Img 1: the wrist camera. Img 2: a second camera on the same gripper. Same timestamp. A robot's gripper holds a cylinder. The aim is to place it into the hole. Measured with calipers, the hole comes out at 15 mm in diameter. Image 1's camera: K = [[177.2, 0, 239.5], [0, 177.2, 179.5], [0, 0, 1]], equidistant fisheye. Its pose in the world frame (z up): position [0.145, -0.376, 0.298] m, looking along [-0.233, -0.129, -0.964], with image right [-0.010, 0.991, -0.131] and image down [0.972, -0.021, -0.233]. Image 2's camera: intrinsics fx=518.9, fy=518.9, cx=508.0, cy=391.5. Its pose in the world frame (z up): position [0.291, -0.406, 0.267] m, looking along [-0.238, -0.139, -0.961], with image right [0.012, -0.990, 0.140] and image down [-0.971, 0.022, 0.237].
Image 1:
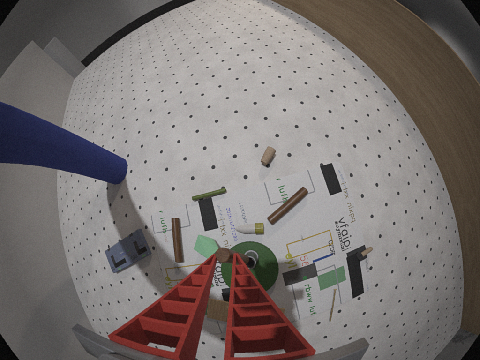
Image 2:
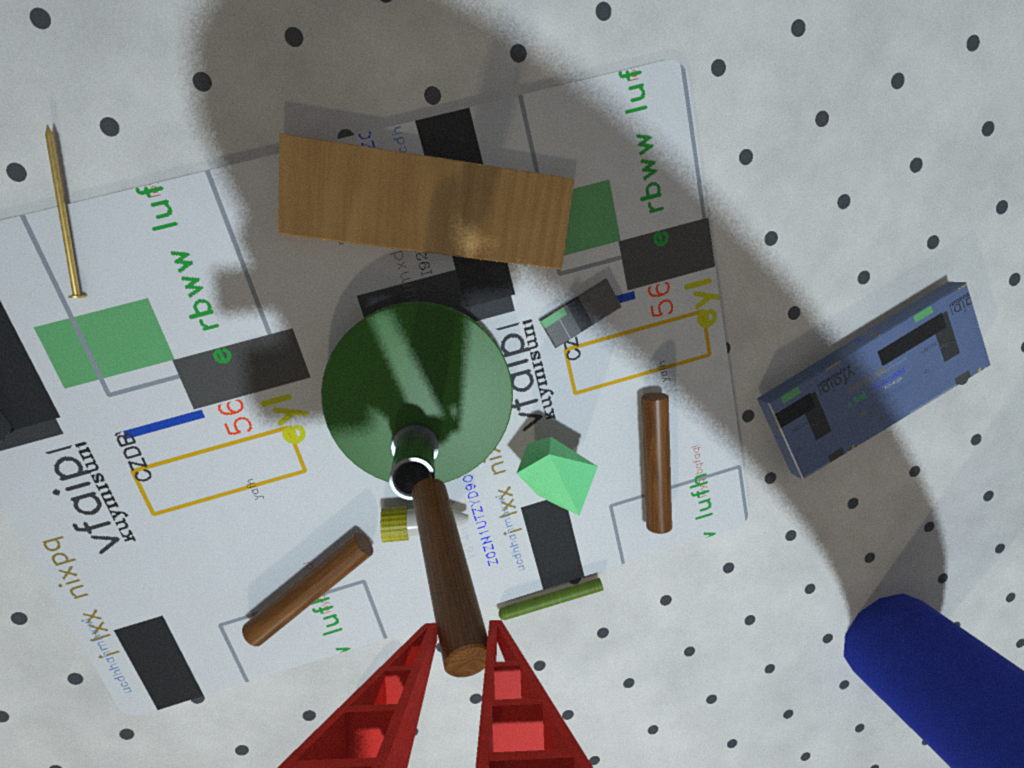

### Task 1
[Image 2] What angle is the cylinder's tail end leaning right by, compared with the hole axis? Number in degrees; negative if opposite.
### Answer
9.5

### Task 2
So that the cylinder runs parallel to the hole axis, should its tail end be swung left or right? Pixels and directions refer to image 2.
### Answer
left

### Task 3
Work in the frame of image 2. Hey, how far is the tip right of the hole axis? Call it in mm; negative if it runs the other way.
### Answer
7

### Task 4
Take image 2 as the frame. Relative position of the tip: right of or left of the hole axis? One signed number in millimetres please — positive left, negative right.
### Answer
-7

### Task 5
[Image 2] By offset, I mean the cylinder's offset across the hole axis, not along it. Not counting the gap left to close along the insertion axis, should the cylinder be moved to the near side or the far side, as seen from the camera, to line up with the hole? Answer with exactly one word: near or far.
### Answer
near

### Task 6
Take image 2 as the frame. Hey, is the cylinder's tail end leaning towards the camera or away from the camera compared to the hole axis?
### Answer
away

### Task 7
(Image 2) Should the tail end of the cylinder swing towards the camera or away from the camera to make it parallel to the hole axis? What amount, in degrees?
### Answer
towards, 14.3 degrees

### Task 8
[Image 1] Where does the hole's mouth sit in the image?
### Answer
[248, 262]

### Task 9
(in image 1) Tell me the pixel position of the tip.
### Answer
[243, 259]

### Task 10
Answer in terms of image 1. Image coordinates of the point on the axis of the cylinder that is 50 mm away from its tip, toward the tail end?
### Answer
[232, 257]

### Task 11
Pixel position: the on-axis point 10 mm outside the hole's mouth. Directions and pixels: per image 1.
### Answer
[248, 264]

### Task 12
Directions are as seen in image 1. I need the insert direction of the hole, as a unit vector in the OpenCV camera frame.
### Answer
[0.13, 0.23, 0.96]

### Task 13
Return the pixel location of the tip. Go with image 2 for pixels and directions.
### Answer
[428, 490]

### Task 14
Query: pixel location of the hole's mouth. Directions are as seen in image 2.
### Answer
[412, 479]

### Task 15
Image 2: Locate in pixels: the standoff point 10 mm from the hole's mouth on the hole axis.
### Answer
[411, 488]

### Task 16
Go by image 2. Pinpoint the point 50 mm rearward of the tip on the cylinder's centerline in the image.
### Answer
[450, 582]

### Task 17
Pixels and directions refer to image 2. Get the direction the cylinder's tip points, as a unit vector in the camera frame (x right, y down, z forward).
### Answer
[-0.28, -0.47, 0.84]

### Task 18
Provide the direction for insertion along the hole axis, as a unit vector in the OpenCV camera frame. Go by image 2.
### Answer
[-0.14, -0.24, 0.96]

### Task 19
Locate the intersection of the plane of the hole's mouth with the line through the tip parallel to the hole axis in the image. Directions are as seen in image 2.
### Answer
[429, 488]

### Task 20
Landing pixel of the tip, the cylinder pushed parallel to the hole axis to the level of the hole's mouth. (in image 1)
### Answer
[243, 259]

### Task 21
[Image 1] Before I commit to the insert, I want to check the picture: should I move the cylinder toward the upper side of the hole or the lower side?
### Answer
Move it toward the lower side in the picture.
